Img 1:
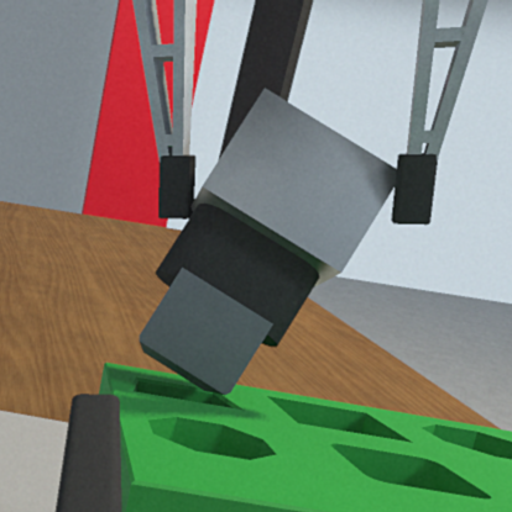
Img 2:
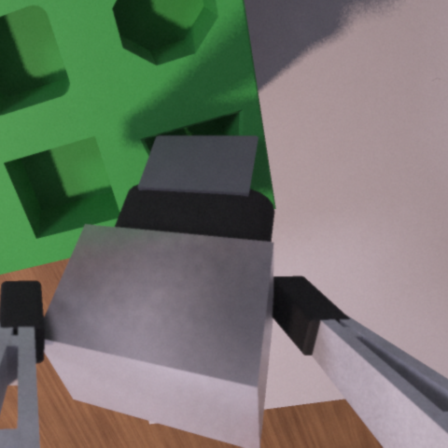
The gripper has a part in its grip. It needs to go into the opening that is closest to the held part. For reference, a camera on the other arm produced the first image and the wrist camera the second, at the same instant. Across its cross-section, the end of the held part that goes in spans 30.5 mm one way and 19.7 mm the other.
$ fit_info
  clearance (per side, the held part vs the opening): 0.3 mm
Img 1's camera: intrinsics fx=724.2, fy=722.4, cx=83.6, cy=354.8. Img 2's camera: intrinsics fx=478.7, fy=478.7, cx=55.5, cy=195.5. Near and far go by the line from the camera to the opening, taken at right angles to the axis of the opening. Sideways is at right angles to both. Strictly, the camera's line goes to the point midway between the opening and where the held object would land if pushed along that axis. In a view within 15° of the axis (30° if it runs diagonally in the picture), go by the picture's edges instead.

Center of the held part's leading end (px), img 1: x=177, y=369
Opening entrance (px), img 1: x=181, y=391
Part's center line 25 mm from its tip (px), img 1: x=221, y=299
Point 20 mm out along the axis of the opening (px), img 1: x=194, y=326
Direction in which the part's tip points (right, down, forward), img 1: [-0.54, 0.84, -0.07]
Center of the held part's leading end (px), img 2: x=208, y=158
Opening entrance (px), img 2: x=197, y=154
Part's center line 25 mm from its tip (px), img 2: x=193, y=214
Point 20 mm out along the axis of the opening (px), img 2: x=209, y=181
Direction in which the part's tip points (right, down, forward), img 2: [0.36, -0.71, 0.61]
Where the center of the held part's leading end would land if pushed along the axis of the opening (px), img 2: x=204, y=150
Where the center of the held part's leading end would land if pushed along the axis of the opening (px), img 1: x=173, y=390

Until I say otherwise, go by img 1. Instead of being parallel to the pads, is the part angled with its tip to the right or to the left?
Left

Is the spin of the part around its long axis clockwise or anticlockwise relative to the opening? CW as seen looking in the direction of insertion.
Clockwise

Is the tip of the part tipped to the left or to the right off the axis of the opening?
Left

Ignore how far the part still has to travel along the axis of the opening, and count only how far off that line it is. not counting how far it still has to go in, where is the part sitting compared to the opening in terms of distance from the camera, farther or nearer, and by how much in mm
nearer, 1.2 mm

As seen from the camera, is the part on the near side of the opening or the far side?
near

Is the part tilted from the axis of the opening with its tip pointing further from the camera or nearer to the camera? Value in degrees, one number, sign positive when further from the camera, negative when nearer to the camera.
-17

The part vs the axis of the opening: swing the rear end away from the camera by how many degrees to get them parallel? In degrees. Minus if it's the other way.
-17

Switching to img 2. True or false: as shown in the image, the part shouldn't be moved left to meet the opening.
False

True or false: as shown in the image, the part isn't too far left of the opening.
True

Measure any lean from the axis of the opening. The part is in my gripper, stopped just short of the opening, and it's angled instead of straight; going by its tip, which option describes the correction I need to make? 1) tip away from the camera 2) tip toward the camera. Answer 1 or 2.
1

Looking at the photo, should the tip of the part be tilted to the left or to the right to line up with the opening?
To the left.

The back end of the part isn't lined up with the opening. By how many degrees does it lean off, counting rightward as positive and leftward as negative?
-25°
